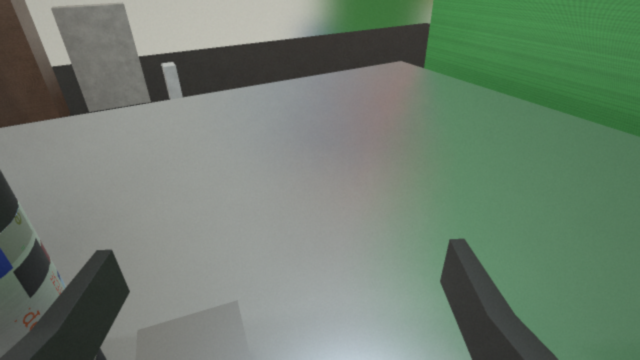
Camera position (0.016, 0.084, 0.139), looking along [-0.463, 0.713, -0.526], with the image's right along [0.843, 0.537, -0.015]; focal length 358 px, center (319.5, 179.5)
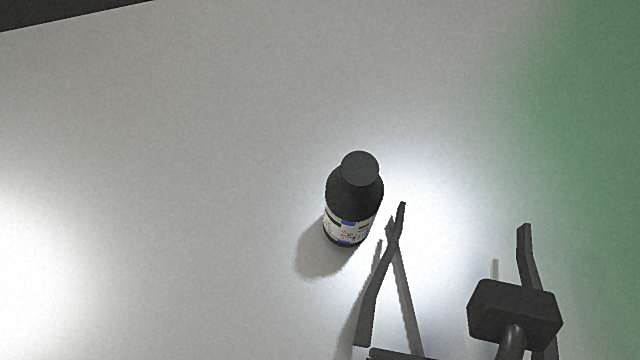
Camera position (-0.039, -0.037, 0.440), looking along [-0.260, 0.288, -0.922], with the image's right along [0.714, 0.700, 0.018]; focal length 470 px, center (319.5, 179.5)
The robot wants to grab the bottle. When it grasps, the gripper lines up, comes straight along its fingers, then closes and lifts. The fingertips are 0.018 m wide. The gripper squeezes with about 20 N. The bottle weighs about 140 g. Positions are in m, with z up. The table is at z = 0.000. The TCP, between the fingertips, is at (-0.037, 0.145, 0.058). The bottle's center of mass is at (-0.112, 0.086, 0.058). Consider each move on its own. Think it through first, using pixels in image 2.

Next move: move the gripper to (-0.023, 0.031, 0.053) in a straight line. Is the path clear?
Path of the gripper's tip: (462, 215) to (385, 326)
Height above the table: 0.058 m to 0.053 m
Nothing is in the way.
Answer: Yes.

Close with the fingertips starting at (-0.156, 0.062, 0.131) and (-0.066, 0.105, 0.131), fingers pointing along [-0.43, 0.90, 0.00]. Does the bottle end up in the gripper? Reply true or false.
Open fingertips: (292, 151) and (425, 193)
Their height above the table: 0.131 m
Way in: clear.
The fingers overlap it by 0.012 m from their tips.
Width at the pads: 0.027 m
Once gripped, the pads press on it about 10° from head-on.
Weight: about 140 g
Center of mass: (351, 204)
The pads can hold that.
Answer: true

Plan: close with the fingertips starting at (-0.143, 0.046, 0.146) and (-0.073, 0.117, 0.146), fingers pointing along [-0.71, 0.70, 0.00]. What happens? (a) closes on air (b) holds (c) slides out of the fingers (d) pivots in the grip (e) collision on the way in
Open fingertips: (288, 168) and (434, 167)
Their height above the table: 0.146 m
Way in: clear.
Between the pads: nothing. They close 0.004 m to the side of it.
Answer: a

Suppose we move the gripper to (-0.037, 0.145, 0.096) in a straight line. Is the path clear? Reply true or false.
Path of the gripper's tip: (462, 215) to (476, 200)
Height above the table: 0.058 m to 0.096 m
Nothing is in the way.
Answer: true
